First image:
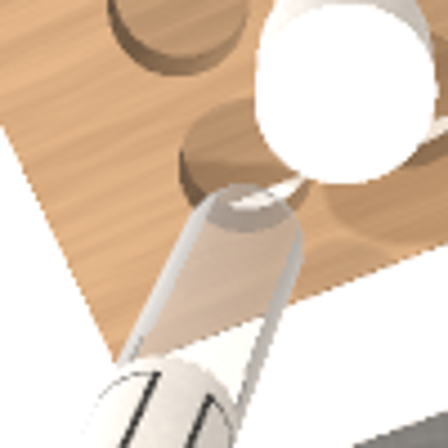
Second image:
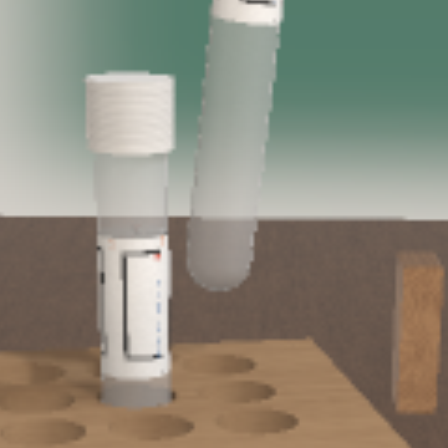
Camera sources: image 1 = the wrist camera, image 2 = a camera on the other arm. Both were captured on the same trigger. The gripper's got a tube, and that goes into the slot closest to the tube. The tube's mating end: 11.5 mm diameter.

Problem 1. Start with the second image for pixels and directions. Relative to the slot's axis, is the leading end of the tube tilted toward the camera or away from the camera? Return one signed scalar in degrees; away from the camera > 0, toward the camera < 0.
2
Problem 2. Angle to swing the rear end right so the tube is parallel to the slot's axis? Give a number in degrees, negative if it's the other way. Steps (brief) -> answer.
Leading end at [215, 289]
30 mm back along its center line: [234, 115]
If it were straight, that would be at [214, 113]
The difference has a component of 20.1 px right
At about 5.9 px/mm, that's 20.1 / 5.9 = 3.4 mm
Its rear end leans asin(3.4 / 30) = 7° that way, so its leading end points left
Answer: -7
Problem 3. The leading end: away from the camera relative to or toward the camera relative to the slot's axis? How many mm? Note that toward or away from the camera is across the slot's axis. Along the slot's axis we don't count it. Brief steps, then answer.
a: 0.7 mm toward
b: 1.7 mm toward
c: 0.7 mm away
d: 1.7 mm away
The second image: leading end at [215, 289], slot at [218, 364]
The first image: leading end at [251, 227], slot at [246, 166]
Let g be the gap along the axis, d the offset away from the second image's camera, and s the offset to the right in the second image
s ≈ -0.5 mm
In the second image it looks 13.1 mm out along the axis: 0.96 g + 0.27 d = 13.1
In the first image it looks 5.6 mm out along the axis: 0.32 g + 0.9 d + 0.29 s = 5.6
Solving: g = 13.2 mm, d = 1.7 mm
Answer: d
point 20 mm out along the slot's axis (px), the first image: [239, 236]
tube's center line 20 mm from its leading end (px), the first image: [217, 305]
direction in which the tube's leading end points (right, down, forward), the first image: [0.20, -0.53, 0.82]
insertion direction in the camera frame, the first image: [0.09, -0.54, 0.84]
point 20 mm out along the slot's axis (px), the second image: [218, 252]
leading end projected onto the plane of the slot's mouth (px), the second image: [215, 361]
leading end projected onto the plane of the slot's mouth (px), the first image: [255, 182]
